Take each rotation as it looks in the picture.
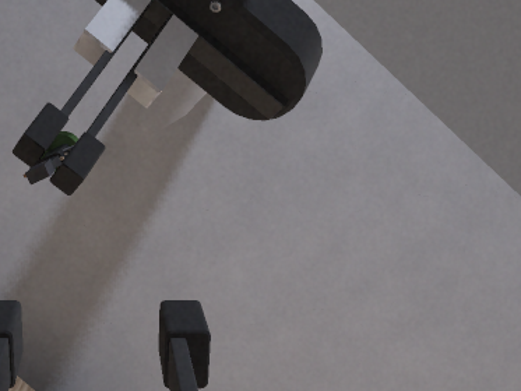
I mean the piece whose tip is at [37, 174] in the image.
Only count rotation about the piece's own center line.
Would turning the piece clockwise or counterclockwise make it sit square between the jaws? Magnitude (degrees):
28 deg counterclockwise

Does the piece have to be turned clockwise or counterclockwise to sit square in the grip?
counterclockwise
